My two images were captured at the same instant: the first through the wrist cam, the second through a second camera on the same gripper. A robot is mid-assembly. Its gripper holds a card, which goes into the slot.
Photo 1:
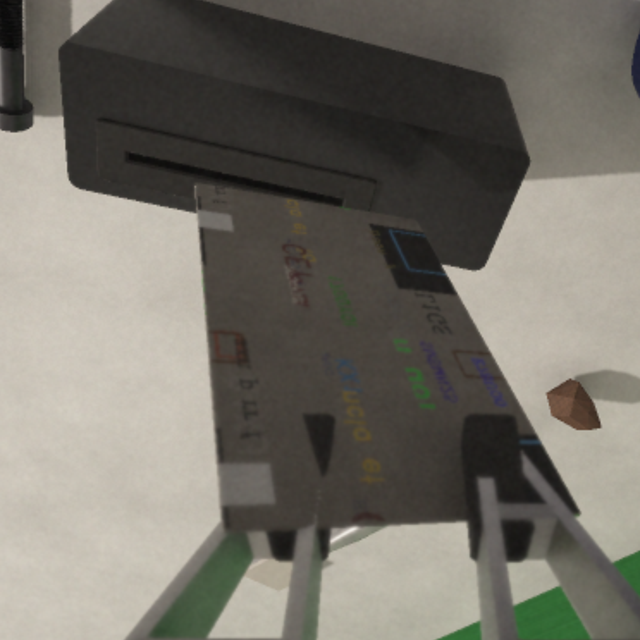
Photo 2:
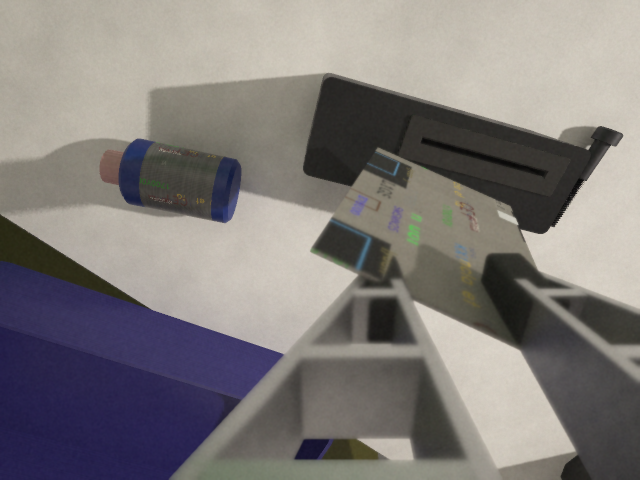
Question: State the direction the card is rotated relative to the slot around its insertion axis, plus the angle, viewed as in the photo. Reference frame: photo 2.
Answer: clockwise, 5.7°
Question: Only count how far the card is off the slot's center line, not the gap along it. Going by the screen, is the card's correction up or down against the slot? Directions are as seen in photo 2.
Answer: The correction is up on the screen.
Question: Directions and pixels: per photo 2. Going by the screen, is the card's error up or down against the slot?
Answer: The error is down on the screen.
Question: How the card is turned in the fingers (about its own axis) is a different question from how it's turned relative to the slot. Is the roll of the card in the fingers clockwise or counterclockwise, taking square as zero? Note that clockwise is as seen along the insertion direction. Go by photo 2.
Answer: Clockwise
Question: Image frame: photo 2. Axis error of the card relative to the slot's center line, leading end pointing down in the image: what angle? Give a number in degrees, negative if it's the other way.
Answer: -1.1
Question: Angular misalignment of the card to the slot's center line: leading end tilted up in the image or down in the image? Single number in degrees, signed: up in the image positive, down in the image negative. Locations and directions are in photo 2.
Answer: 1.1
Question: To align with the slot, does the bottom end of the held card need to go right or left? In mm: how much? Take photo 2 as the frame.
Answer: 21.4 mm right
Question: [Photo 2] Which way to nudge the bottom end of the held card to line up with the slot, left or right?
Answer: Right
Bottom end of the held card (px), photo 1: (313, 203)
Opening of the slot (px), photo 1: (237, 181)
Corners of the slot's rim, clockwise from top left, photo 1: (127, 153), (343, 200), (341, 207), (127, 161)
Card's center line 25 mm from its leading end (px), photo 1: (334, 264)
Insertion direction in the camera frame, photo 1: [0.00, -0.64, 0.77]
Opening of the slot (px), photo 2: (484, 158)
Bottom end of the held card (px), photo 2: (442, 177)
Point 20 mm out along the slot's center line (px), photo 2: (505, 171)
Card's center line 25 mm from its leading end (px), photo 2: (442, 199)
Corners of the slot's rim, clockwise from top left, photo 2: (422, 138), (546, 172), (543, 177), (420, 143)
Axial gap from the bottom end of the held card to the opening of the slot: 16.2 mm
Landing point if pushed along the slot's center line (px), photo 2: (431, 166)
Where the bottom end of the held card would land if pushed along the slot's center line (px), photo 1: (319, 169)
